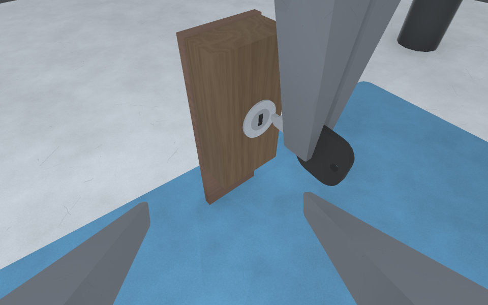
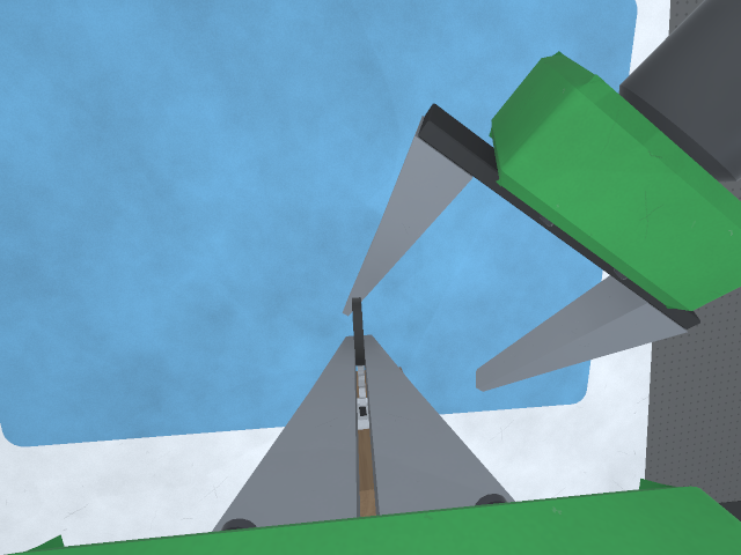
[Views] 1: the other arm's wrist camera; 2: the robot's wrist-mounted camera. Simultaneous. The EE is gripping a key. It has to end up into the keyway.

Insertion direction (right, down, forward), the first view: [-0.64, -0.56, 0.53]

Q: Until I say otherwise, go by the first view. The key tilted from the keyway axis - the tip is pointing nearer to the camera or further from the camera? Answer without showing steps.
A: Nearer
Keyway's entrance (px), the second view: (362, 411)
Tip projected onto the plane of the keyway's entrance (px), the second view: (364, 421)
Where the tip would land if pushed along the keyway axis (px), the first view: (261, 107)
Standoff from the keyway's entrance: 8.4 mm
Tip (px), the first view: (272, 115)

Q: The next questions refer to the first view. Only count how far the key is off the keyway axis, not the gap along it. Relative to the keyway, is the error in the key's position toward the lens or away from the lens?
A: Toward the lens

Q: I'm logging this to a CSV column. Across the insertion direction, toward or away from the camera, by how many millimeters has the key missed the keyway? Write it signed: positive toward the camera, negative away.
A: 5.7
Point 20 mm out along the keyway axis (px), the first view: (287, 139)
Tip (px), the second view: (363, 403)
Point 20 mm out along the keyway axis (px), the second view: (360, 369)
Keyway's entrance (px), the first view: (260, 119)
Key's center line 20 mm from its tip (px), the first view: (302, 139)
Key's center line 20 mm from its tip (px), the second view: (360, 358)

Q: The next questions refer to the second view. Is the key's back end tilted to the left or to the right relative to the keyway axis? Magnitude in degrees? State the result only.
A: 0°

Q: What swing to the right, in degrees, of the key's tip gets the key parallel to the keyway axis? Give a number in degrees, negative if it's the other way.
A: 0

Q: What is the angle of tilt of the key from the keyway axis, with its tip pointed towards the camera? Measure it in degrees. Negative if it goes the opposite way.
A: 4

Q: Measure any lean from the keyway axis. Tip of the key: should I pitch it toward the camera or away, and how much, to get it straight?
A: Away, 4°
